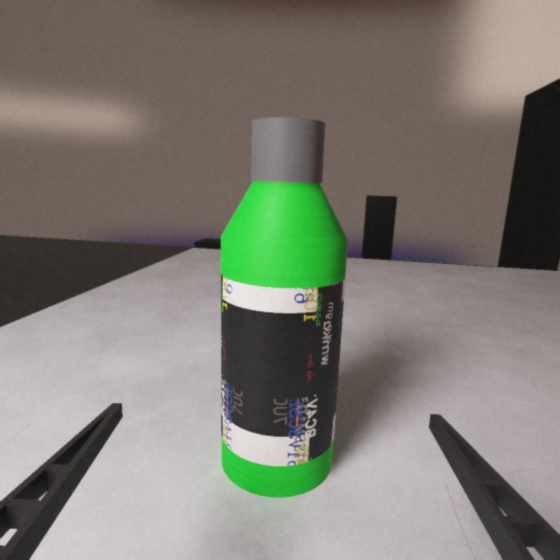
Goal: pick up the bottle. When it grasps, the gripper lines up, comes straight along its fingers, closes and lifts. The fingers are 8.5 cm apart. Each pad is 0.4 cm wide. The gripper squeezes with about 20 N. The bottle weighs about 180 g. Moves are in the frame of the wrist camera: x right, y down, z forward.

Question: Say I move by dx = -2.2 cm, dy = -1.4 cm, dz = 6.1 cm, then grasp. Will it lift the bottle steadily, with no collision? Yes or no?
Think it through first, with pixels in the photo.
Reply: Open fingertips: (125, 330) and (326, 337)
Their height above the table: 6.1 cm
Way in: a finger hits the bottle at (330, 345).
Answer: No

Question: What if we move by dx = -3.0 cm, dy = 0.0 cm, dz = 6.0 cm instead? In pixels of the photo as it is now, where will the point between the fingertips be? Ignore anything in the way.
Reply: (206, 368)

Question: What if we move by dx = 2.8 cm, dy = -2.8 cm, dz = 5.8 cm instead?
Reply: (345, 302)

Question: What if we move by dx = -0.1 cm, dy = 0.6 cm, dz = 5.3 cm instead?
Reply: (275, 387)

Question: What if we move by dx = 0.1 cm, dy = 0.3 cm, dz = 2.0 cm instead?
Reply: (278, 405)

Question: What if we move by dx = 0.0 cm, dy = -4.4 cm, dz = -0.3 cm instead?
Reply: (275, 256)

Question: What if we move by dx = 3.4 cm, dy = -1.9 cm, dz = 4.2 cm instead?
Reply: (366, 329)

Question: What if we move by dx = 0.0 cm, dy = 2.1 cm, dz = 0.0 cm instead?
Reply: (275, 491)

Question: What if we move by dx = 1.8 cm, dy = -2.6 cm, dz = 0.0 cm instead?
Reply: (339, 321)
